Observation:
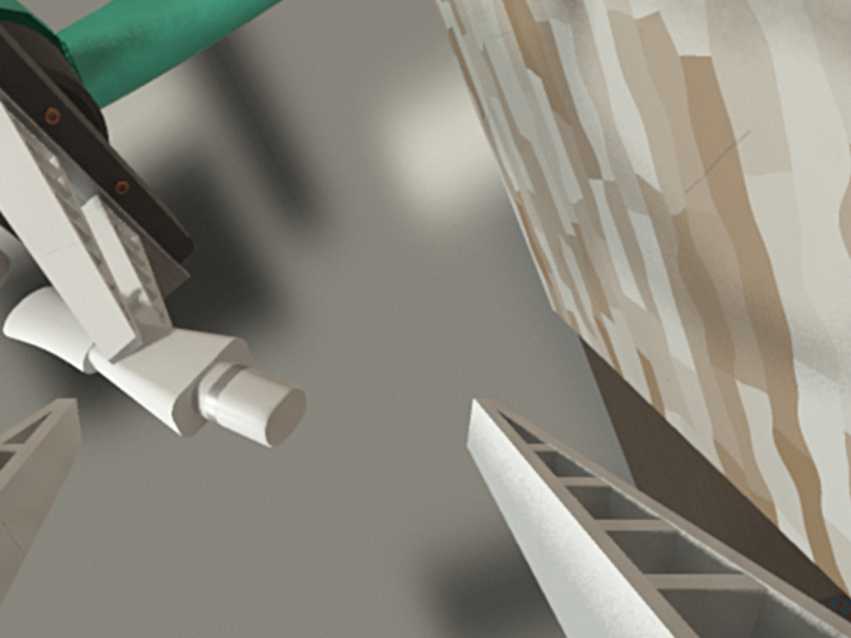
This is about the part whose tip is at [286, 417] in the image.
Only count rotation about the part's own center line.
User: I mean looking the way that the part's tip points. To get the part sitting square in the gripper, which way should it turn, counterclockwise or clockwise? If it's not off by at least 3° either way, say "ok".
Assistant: clockwise
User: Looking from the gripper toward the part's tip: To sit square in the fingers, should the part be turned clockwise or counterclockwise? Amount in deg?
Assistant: clockwise, 21°
